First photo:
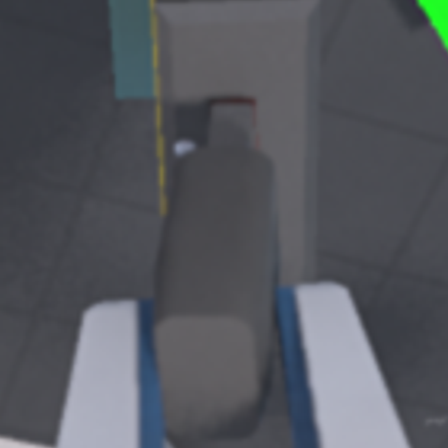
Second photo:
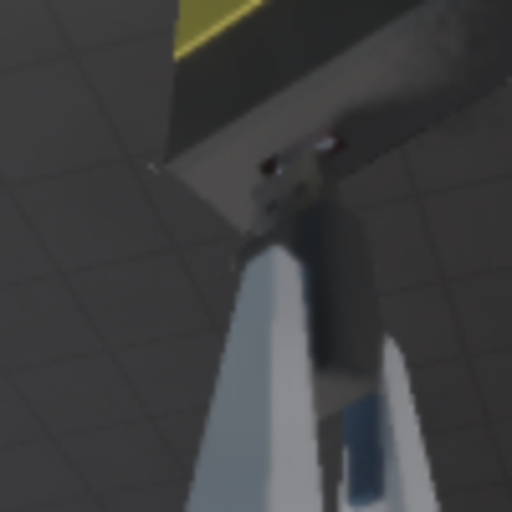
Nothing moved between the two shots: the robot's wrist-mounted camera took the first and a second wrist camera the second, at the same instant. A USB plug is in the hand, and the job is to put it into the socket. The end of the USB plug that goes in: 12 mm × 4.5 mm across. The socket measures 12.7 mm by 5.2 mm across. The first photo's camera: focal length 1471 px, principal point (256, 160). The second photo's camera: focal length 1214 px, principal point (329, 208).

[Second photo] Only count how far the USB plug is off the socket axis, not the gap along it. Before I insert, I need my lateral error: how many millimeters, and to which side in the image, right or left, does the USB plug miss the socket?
1 mm, left

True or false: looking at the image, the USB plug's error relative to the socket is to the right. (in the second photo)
False

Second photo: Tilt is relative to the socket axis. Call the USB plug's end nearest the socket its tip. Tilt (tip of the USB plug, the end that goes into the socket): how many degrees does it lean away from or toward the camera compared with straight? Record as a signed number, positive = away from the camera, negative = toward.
-6°

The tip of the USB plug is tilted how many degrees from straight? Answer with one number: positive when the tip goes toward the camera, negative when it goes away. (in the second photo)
+6°

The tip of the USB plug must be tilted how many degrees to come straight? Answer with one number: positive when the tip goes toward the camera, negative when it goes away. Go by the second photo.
-6°

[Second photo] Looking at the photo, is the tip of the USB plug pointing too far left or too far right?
It's pointing too far left.

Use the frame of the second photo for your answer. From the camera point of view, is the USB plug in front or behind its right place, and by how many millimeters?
Behind, 1 mm

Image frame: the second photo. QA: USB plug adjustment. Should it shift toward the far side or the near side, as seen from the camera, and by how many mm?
Near side, 1 mm
